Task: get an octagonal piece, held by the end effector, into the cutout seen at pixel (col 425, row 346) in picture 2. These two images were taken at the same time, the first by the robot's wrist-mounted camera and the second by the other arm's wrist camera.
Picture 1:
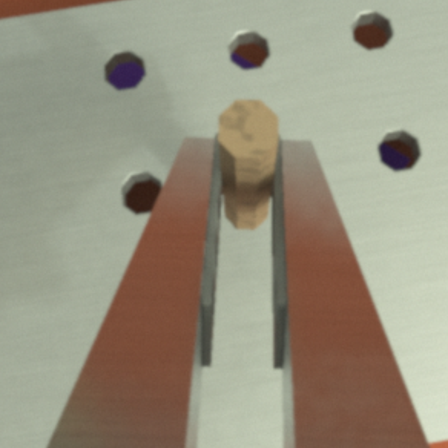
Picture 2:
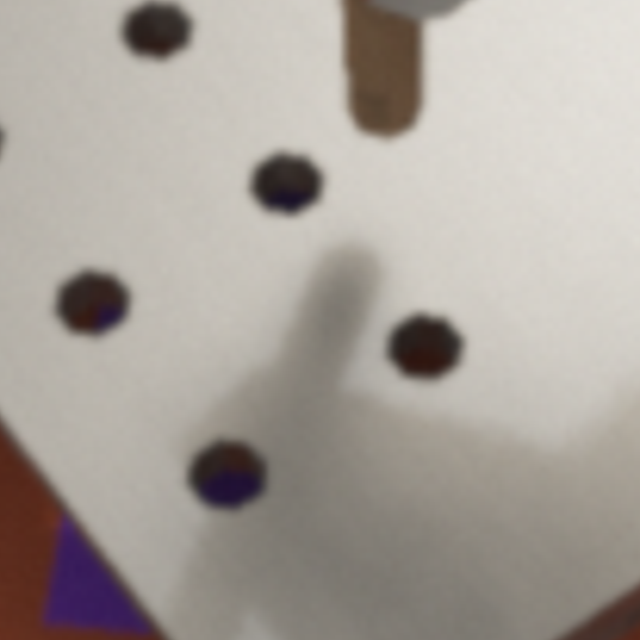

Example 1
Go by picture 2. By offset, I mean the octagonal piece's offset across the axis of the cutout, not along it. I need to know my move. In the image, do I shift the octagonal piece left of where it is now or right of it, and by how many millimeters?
Right of it, 3.5 mm

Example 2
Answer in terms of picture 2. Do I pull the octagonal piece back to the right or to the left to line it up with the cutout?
right

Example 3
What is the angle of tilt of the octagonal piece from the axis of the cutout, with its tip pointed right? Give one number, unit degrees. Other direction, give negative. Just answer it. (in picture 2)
0

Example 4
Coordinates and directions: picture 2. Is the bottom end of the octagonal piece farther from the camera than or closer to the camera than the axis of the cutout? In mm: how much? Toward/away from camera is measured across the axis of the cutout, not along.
17.9 mm farther
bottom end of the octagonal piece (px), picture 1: (246, 208)
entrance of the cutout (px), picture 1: (142, 193)
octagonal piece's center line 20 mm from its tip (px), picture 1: (246, 181)
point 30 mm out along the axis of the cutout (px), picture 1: (122, 150)
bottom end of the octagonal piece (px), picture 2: (385, 108)
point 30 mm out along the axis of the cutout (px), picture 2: (427, 147)
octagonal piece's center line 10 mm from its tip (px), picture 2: (383, 34)
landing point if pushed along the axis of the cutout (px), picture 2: (386, 183)
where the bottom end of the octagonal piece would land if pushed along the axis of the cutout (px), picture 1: (245, 221)

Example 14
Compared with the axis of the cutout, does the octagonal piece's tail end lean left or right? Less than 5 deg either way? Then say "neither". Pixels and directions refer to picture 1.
neither
